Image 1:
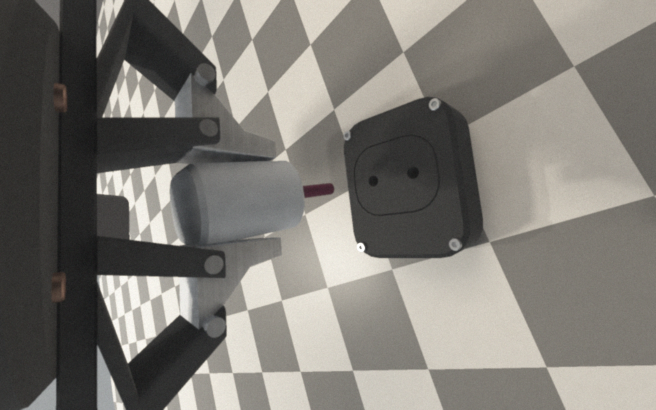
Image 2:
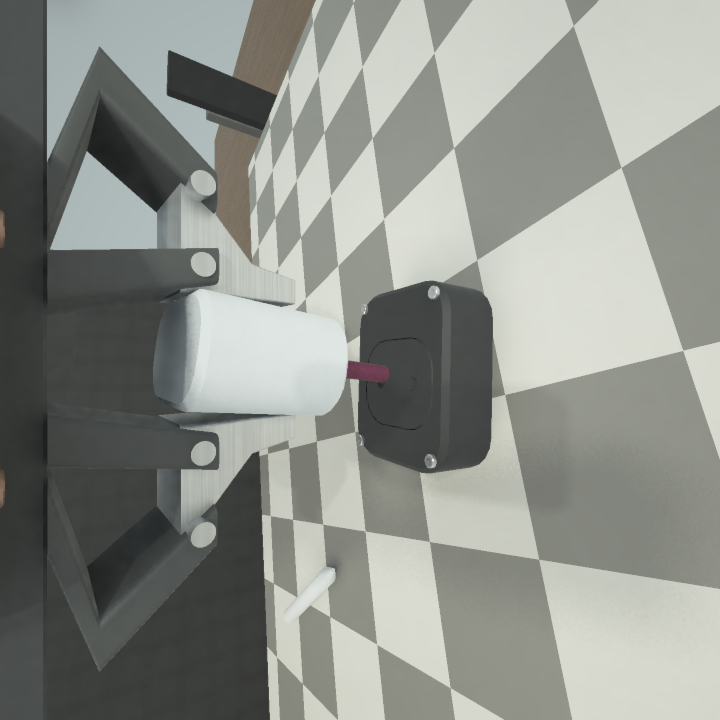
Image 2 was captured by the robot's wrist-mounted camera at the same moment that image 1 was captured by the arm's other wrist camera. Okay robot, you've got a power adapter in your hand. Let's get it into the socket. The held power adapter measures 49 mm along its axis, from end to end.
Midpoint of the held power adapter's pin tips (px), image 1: x=316, y=191
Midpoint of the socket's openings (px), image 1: x=392, y=177
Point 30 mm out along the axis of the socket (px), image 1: x=349, y=174
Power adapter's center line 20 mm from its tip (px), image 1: x=272, y=197
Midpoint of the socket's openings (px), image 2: x=395, y=382
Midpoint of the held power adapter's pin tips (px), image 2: x=361, y=372
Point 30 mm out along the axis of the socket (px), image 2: x=319, y=381
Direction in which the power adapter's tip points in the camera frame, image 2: [0.75, 0.12, 0.65]
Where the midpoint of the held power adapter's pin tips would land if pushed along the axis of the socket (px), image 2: x=433, y=374
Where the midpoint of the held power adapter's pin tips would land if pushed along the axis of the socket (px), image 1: x=355, y=191
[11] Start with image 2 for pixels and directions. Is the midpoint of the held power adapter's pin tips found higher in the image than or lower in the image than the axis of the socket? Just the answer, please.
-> Higher
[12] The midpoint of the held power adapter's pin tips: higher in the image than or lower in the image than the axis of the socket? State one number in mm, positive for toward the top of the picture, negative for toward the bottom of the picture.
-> +2.9
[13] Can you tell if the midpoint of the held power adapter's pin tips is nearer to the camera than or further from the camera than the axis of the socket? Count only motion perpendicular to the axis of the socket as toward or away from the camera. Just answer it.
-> Nearer
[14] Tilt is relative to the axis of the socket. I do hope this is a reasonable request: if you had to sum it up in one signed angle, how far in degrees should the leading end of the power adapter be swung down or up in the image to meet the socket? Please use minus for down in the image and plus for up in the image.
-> +4°
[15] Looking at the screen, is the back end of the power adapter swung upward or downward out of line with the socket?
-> upward
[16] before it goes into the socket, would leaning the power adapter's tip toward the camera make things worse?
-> no
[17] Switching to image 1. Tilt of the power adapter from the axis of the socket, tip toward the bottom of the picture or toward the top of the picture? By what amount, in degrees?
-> 6° up
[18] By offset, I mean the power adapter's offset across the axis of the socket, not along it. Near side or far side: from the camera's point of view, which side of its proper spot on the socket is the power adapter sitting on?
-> Far side
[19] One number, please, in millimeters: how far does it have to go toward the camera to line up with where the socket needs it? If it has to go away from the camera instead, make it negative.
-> +19.1 mm
